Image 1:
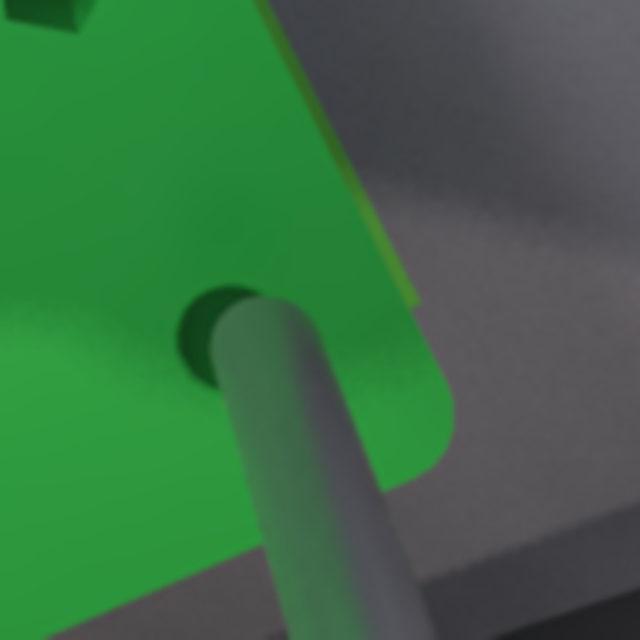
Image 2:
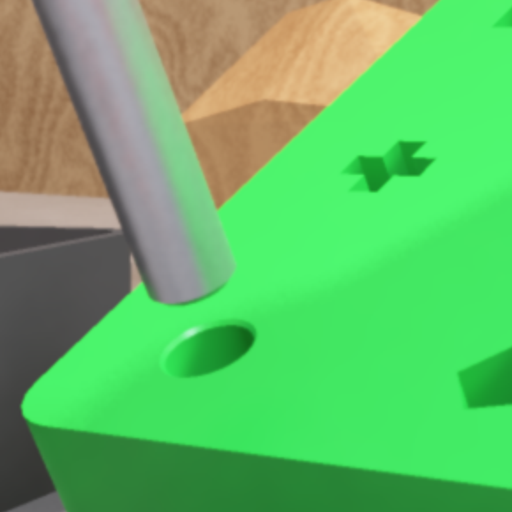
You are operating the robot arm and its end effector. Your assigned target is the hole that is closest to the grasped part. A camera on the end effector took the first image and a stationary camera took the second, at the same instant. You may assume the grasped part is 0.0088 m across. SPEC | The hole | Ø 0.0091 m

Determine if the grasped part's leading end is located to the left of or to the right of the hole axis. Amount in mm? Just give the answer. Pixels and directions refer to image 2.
Right, 0.9 mm

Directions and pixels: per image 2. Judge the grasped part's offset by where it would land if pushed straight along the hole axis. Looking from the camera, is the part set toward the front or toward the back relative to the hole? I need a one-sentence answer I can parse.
It is set toward the front.

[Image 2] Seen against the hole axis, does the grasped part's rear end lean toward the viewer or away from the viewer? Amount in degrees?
Away, 2 deg

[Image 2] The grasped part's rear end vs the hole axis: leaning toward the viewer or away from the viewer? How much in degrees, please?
Away, 2 deg

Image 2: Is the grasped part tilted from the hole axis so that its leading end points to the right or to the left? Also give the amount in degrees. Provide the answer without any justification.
0 deg
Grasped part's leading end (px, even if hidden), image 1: [265, 343]
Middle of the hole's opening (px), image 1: [234, 343]
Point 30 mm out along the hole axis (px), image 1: [319, 587]
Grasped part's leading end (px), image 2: [194, 286]
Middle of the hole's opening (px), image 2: [207, 347]
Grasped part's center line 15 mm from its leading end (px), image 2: [140, 145]
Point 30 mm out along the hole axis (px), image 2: [103, 77]
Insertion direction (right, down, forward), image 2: [0.30, 0.83, 0.47]
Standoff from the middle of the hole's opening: 9.4 mm
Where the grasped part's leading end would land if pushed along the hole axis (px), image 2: [226, 368]
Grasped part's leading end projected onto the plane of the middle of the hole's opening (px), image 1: [242, 282]

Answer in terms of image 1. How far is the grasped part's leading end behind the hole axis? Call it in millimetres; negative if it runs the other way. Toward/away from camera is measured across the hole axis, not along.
-4.7

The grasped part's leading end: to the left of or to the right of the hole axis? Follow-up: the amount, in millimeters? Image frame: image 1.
Right, 2.3 mm
